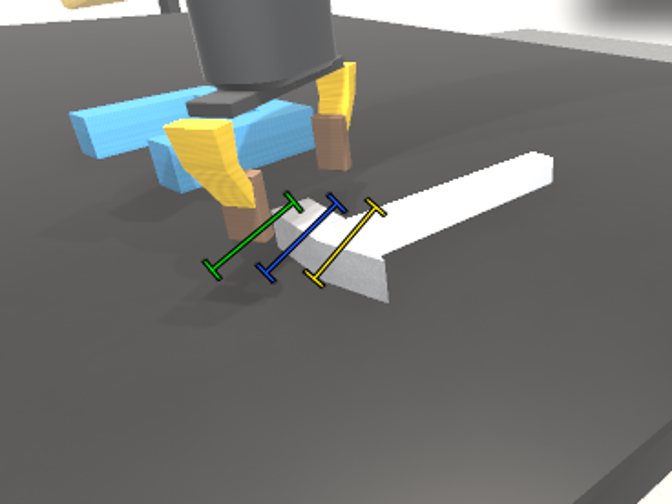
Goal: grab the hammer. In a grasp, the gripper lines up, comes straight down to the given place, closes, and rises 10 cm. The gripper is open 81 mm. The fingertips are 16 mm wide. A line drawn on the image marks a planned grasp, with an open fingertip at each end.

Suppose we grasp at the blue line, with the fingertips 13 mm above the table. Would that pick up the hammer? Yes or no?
Yes
